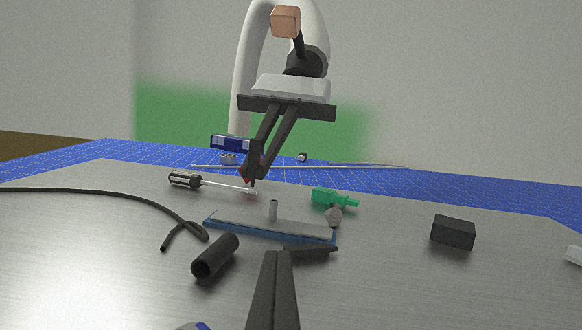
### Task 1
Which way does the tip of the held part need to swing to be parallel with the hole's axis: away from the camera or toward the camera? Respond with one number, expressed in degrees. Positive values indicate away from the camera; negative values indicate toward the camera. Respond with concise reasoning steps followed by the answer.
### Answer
If it were straight, the held part would be seen about 74° from end-on
It's seen about 74° from end-on
Its top leans 74 - 74 = 0°
Final answer: 0
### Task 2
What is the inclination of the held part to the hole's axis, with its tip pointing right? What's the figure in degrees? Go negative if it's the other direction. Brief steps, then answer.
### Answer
Tip at [252, 186]
30 mm back along its center line: [254, 155]
If it were straight, that would be at [254, 155]
The difference has a component of 0.5 px left
At about 1.1 px/mm, that's 0.5 / 1.1 = 0.5 mm
Its top leans asin(0.5 / 30) = 1° that way, so its tip points right
Final answer: +1
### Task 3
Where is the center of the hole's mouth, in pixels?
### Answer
[274, 200]
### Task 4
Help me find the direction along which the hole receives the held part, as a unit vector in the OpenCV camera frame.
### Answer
[-0.11, 0.97, 0.21]
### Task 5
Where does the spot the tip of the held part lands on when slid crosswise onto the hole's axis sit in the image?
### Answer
[274, 194]
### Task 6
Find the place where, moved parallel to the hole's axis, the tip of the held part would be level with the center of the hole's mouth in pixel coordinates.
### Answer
[251, 192]
